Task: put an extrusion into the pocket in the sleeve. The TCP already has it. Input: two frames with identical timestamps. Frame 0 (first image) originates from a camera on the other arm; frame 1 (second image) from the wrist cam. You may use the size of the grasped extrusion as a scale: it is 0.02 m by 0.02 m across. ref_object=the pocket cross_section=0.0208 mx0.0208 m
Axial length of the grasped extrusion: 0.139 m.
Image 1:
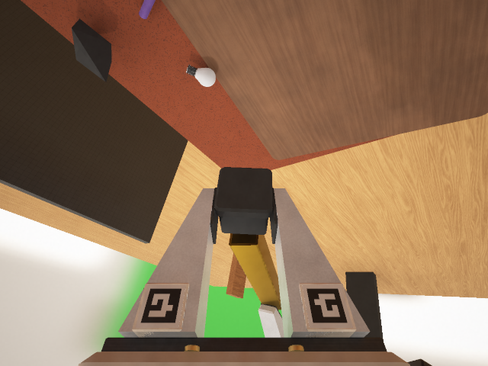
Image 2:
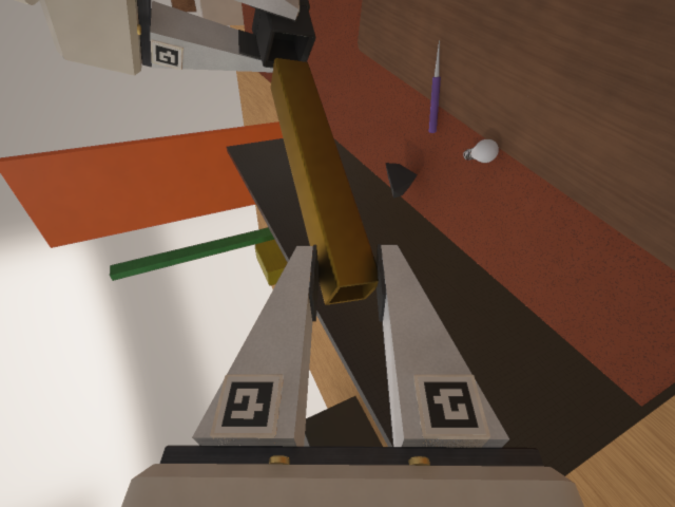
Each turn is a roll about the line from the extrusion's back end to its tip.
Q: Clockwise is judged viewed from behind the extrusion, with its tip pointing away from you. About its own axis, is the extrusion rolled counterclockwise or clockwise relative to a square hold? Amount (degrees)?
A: 19° clockwise
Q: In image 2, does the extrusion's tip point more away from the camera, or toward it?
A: away
